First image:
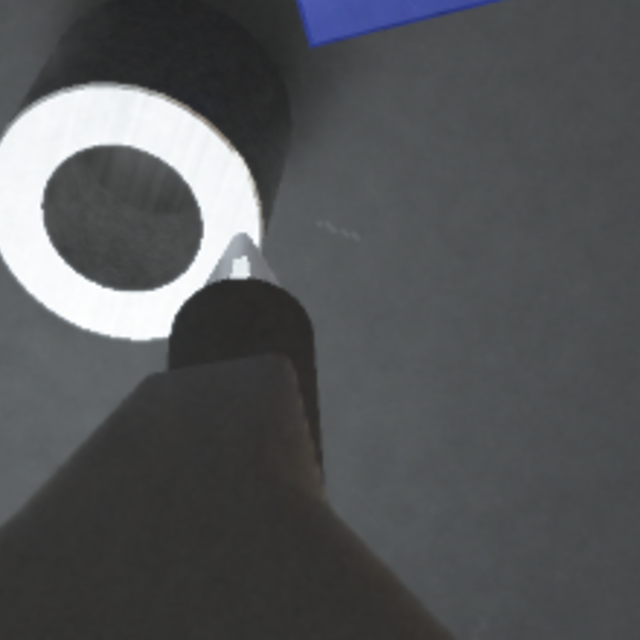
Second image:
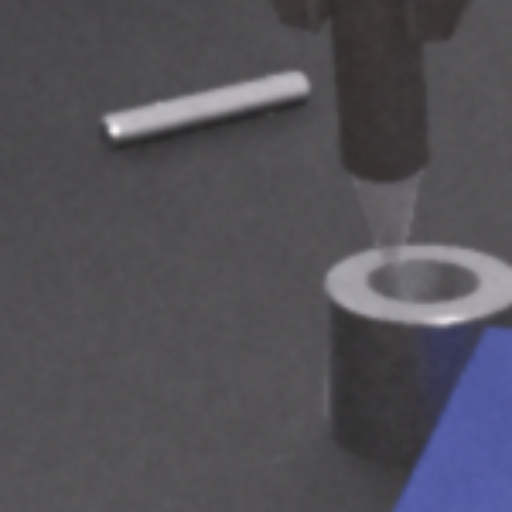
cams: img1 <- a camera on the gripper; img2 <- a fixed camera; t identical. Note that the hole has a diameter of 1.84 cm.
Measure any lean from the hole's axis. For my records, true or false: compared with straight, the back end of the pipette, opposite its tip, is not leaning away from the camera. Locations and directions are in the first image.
True
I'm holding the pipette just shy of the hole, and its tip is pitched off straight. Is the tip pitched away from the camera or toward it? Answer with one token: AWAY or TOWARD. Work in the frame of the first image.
AWAY
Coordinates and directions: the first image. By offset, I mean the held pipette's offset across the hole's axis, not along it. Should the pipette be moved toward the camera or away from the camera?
away from the camera
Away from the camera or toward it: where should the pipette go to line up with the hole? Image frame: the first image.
Away from it
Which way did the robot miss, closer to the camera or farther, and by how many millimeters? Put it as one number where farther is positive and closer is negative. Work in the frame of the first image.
-7.7 mm
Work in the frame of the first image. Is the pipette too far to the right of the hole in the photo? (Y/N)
Y
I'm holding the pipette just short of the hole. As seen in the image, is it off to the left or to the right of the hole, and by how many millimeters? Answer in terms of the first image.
To the right, 12.8 mm
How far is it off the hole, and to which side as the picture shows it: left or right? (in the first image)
12.8 mm to the right
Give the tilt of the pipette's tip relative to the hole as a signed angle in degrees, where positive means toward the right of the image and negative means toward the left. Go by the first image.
-7°
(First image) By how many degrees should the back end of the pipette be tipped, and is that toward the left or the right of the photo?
7°, toward the left.
